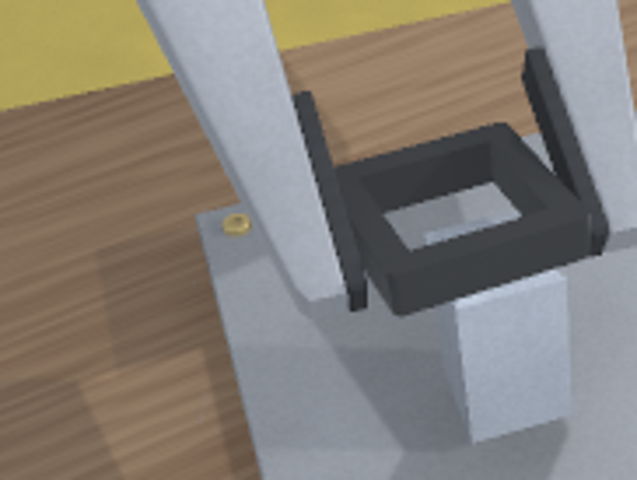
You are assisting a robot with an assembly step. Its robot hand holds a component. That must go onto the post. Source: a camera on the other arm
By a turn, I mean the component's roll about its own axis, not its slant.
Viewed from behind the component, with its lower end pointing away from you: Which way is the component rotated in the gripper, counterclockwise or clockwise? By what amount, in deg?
counterclockwise, 7 deg
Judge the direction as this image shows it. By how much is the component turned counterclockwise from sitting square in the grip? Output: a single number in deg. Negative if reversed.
7
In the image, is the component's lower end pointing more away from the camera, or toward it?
away
